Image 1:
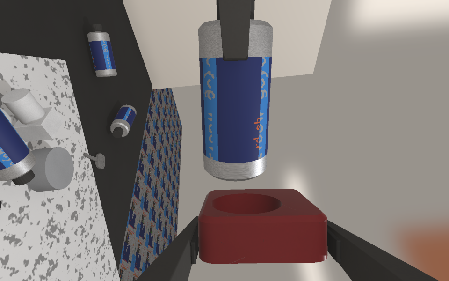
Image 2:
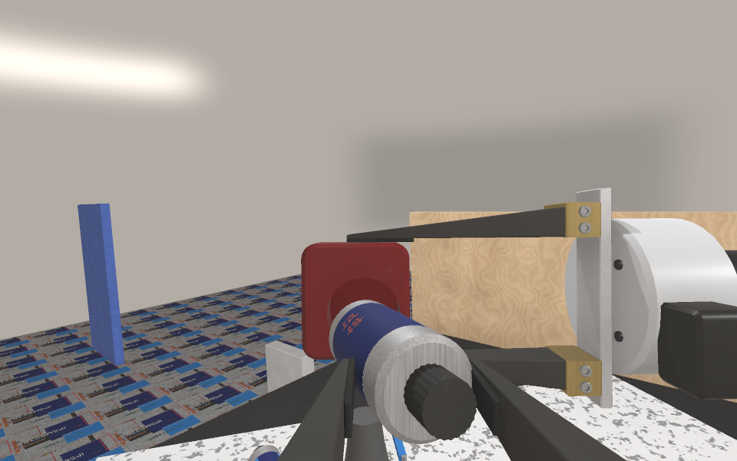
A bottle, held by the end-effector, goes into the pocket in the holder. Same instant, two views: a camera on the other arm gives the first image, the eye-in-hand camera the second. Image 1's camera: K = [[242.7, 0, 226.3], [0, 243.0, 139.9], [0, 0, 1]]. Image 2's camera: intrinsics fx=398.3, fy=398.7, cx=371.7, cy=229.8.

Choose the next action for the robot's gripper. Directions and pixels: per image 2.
Tilt the bottle's rear end 17° left, pivoting on its leading end. Move the bottle 5.2 mm up in the image. Then guide it straight in.
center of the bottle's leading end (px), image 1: (234, 168)
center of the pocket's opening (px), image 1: (245, 202)
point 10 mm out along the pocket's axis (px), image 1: (245, 182)
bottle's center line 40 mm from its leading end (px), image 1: (235, 87)
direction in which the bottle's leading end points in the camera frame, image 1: [0.01, 0.95, 0.32]
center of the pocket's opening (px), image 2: (363, 314)
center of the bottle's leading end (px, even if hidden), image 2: (363, 334)
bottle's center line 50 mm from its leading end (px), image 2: (407, 372)
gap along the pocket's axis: 17.2 mm
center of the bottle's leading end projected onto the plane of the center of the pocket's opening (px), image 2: (363, 325)
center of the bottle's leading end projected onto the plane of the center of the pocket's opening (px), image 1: (235, 202)
